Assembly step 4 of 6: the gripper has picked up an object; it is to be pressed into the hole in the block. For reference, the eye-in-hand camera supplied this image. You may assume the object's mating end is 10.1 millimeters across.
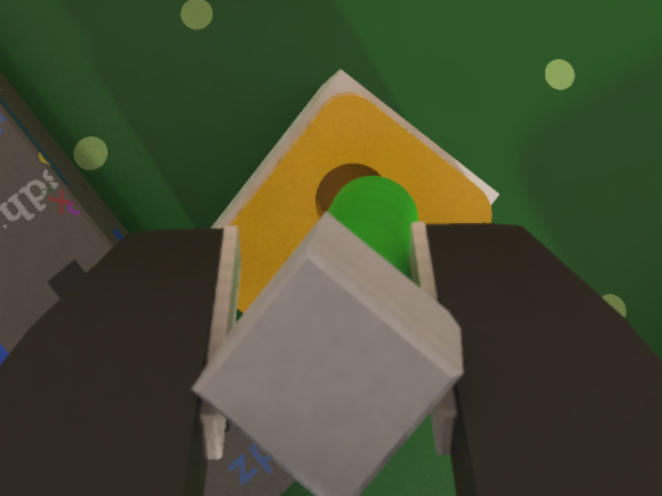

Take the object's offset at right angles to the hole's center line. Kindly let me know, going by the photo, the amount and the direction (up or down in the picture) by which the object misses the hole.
Up, 1.4 mm
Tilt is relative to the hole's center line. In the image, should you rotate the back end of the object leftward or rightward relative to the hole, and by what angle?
Rightward, 8°
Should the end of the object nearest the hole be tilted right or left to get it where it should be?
left
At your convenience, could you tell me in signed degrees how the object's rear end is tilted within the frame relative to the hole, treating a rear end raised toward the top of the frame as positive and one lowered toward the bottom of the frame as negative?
-3°
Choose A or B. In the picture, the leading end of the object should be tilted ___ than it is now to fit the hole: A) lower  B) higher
A
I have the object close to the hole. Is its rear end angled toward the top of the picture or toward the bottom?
Bottom
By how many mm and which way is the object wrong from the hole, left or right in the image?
1.6 mm right
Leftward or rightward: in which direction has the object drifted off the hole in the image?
Rightward
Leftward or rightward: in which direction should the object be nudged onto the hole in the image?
Leftward
